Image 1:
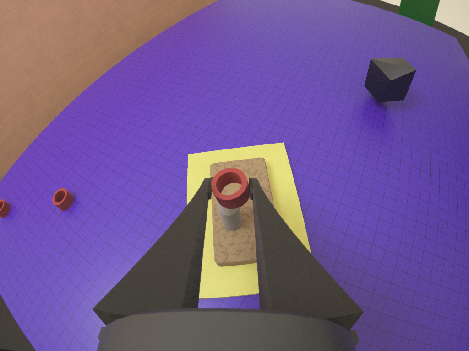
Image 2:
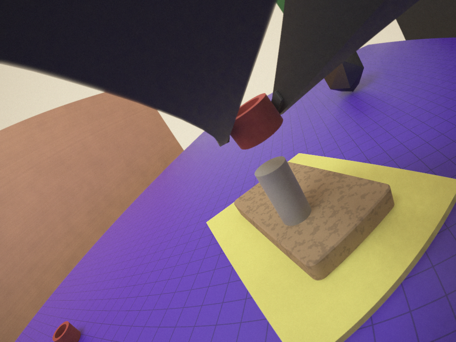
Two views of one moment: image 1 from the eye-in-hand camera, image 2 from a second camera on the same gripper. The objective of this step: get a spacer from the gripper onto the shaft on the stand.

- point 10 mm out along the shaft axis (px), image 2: (258, 147)

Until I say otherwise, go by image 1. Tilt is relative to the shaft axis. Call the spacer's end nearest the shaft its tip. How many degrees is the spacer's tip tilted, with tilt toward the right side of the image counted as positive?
7°

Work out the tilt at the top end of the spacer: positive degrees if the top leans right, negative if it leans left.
-7°
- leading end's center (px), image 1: (233, 193)
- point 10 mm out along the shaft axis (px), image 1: (226, 199)

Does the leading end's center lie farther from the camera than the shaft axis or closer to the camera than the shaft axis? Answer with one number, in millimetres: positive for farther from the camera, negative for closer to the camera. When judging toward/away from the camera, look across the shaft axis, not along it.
0.7
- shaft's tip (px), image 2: (269, 166)
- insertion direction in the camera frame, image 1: [0.09, 0.56, 0.82]
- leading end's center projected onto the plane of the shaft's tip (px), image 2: (276, 159)
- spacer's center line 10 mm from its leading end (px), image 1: (230, 186)
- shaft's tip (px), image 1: (228, 205)
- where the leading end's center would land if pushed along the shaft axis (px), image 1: (235, 203)
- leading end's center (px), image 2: (261, 133)
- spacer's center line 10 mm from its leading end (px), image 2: (248, 115)
